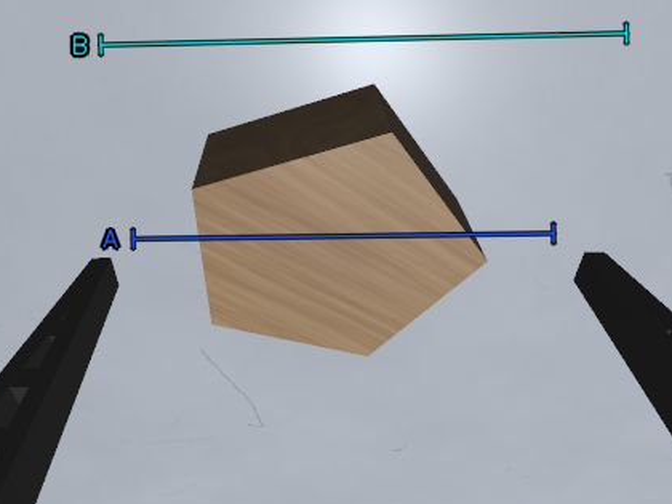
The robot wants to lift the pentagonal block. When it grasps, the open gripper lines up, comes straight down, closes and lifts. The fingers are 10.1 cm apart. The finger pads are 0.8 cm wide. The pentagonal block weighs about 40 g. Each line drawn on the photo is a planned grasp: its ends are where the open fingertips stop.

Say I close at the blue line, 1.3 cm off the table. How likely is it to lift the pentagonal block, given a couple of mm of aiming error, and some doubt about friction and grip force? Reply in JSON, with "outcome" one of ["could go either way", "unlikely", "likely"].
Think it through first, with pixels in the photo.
Open fingertips: [133, 239] and [553, 233]
Way in: clear.
The fingers overlap it by 0.9 cm from their tips.
Width at the pads: 6.3 cm
Once gripped, the pads press on it head-on.
Weight: about 40 g
Center of mass: [326, 229], 0.3 cm horizontally from the middle of where it's gripped
The pads can hold that.
Answer: {"outcome": "likely"}
